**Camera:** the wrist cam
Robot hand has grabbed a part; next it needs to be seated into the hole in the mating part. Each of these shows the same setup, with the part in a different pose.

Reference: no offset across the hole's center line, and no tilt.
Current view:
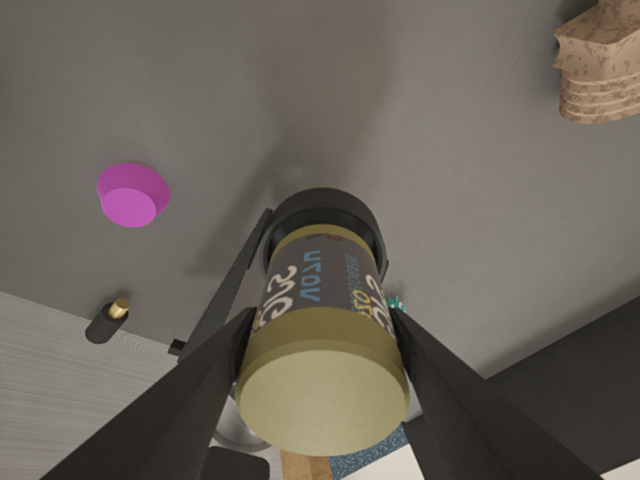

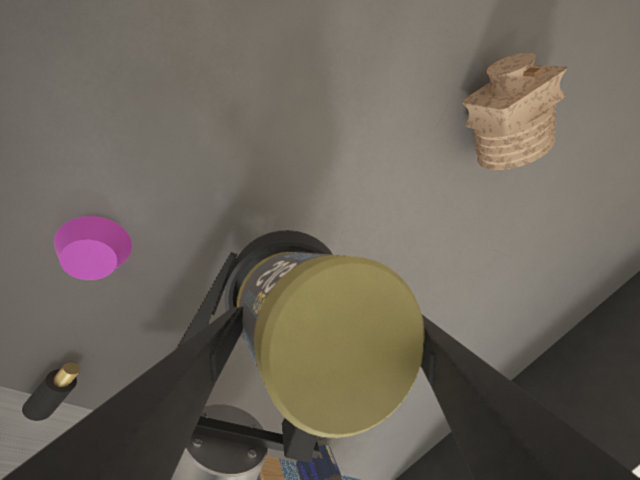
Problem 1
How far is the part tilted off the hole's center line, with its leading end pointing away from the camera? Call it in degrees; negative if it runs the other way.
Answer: +17
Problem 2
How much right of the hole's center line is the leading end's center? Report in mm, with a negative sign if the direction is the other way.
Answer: +0.8
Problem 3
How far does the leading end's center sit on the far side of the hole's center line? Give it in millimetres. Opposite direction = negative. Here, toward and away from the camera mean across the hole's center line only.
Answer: -3.9
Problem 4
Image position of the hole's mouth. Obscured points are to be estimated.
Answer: [287, 300]
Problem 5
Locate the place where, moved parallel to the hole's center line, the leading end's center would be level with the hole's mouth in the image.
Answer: [288, 294]

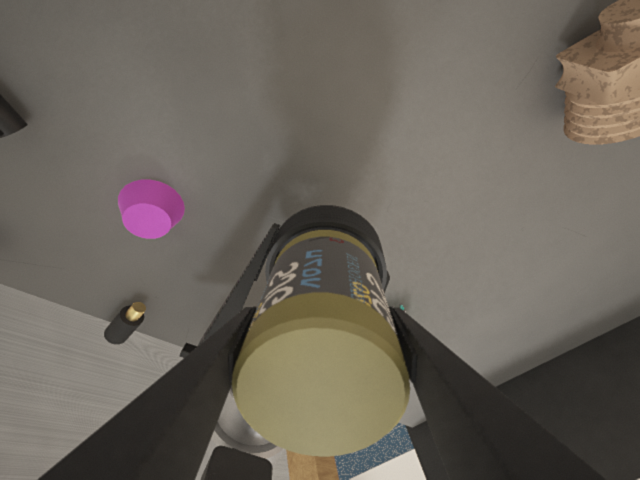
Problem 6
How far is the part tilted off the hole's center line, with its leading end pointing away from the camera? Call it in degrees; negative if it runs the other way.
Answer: +7
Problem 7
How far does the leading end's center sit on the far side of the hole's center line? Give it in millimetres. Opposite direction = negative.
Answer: -7.6
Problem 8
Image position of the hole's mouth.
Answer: [325, 276]
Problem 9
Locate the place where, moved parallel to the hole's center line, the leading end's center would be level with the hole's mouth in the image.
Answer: [325, 265]

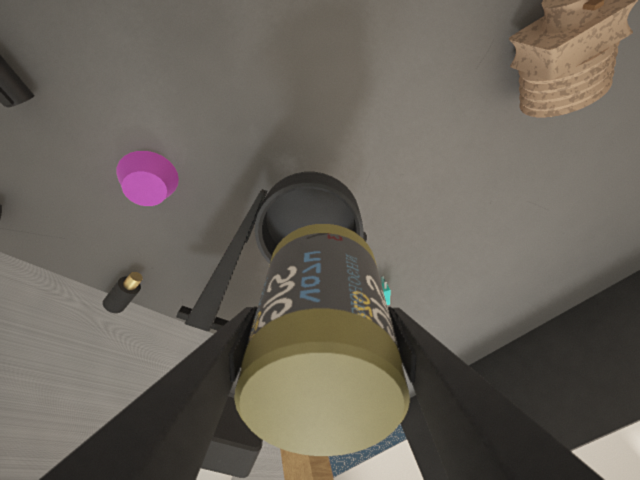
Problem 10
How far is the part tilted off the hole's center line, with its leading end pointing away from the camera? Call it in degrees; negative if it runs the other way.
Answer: 0
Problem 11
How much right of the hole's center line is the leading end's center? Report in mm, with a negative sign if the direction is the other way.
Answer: +8.8
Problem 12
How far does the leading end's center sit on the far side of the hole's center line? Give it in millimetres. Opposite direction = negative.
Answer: -1.9
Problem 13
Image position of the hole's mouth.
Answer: [309, 235]
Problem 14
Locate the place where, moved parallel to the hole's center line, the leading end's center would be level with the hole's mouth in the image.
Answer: [323, 233]

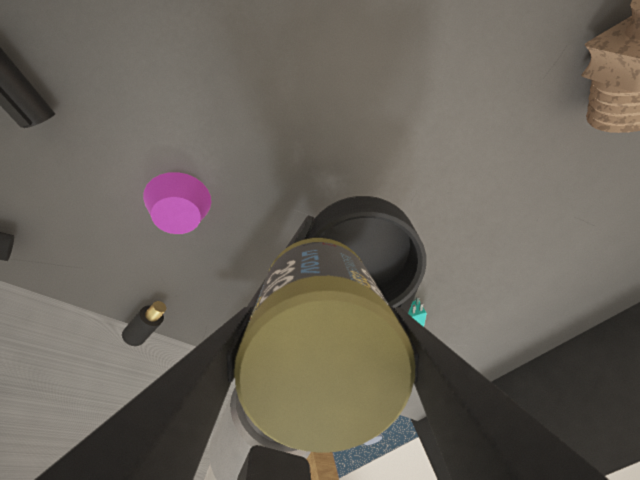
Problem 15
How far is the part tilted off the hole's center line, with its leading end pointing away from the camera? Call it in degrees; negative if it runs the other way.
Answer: +16
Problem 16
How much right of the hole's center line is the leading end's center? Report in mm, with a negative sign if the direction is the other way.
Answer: -26.0
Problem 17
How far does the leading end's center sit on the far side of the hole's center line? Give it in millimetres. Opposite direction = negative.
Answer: +0.9
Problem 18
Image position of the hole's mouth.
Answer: [363, 268]
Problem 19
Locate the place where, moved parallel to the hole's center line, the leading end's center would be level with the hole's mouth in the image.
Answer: [317, 273]

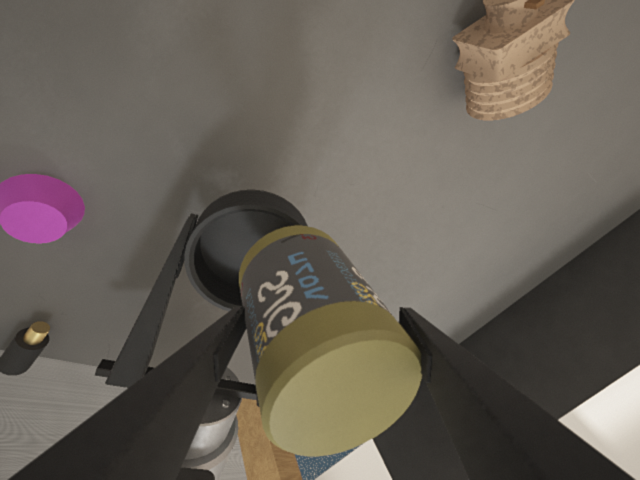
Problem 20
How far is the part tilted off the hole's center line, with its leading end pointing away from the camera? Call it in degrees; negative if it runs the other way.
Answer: +1
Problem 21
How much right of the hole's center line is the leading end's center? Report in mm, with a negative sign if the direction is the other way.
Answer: +20.9
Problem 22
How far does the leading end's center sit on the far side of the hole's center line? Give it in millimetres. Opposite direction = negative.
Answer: -1.6
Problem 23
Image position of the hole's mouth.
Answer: [252, 264]
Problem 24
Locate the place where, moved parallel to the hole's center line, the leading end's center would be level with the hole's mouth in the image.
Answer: [290, 260]

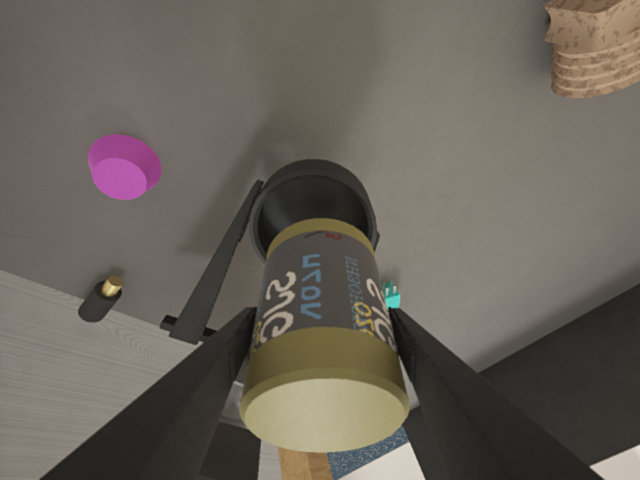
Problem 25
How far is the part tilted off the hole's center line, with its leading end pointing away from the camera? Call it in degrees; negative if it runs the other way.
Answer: -9
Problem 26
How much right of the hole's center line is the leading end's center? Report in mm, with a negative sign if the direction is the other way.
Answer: +4.6
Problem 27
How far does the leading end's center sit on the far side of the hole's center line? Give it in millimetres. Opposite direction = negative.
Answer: +7.9
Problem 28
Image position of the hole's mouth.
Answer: [312, 233]
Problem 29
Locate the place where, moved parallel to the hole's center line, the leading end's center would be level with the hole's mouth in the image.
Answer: [320, 246]
